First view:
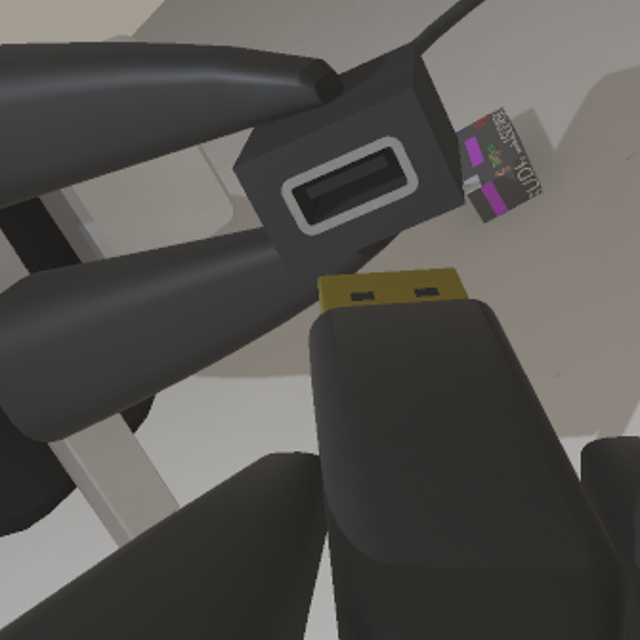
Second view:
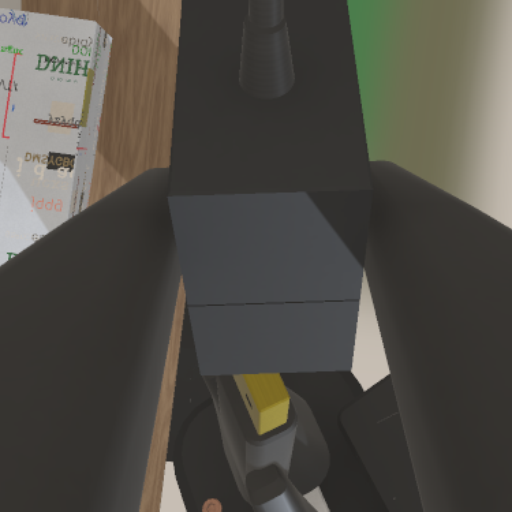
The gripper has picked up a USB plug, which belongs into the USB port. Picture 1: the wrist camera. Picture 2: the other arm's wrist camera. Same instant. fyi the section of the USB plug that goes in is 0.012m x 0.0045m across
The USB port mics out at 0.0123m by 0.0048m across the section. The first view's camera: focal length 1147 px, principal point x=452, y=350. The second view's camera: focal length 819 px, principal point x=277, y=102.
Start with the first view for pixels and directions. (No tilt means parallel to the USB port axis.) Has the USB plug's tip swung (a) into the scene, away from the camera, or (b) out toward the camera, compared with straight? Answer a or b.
a
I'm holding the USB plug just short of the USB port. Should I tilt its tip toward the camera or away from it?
Toward the camera.
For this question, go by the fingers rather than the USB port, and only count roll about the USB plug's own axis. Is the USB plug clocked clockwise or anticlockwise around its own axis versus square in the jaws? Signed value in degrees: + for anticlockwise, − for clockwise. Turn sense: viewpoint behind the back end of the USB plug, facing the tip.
-2
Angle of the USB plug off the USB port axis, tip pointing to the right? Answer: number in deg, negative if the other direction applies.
-7
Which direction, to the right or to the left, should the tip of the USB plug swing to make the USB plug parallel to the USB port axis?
Right
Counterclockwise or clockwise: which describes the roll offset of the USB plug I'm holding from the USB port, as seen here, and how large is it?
Clockwise, 23°.
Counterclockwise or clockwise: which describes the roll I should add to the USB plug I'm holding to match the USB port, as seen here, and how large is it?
Counterclockwise, 23°.
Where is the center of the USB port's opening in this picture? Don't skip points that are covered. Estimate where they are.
x=349, y=186
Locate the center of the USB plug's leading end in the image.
x=388, y=294
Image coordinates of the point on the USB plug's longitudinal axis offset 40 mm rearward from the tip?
x=463, y=551
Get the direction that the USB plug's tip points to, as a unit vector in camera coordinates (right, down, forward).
[-0.16, -0.40, 0.90]
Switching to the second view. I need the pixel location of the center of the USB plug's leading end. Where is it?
x=256, y=363
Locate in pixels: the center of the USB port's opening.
x=273, y=272
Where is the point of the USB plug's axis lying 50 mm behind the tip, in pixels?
x=254, y=451
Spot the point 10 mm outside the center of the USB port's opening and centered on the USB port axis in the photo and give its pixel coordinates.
x=274, y=319
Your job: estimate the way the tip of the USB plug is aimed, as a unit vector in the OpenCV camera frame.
[0.03, -0.58, -0.81]
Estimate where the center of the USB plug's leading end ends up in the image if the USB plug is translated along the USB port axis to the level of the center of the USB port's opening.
x=247, y=237
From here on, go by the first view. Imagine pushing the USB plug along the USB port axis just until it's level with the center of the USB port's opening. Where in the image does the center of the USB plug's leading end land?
x=395, y=191
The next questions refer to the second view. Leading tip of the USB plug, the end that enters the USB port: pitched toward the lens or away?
Toward the lens
